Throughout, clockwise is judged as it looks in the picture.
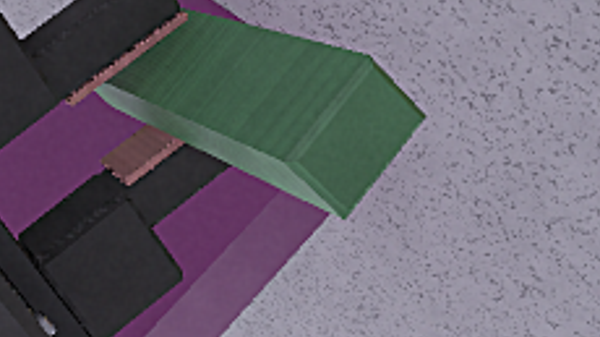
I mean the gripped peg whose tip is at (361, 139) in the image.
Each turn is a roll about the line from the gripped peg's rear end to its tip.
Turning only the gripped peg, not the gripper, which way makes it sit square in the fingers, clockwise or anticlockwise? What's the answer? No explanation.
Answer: Clockwise
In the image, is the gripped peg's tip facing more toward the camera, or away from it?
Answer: Toward
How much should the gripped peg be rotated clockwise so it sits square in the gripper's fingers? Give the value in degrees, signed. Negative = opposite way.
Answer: 13
